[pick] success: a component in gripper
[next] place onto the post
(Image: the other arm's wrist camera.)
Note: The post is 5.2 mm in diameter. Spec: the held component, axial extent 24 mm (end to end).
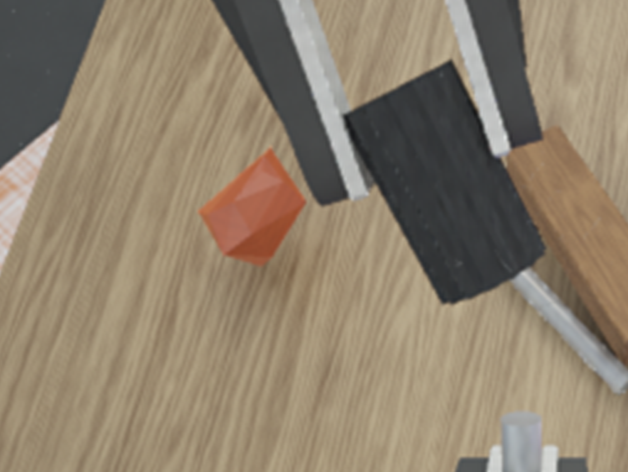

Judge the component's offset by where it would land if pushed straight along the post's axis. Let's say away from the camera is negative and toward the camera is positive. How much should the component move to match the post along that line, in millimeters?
-1.9 mm

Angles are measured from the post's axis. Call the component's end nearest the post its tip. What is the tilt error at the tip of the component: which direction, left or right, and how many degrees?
Right, 26°

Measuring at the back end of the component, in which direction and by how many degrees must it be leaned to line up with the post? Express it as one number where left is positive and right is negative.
-26°

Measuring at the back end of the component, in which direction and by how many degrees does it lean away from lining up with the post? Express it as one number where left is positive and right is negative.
+26°

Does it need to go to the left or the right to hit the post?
right
